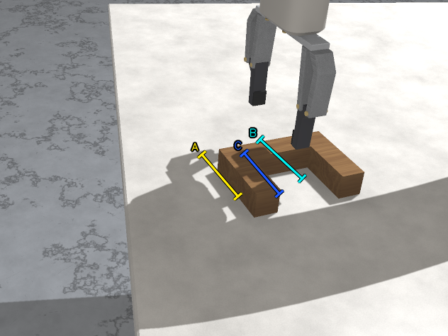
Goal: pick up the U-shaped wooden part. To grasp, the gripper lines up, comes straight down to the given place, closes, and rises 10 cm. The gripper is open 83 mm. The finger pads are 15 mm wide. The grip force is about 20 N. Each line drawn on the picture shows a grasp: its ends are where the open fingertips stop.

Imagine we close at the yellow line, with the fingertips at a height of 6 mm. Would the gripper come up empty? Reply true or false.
true
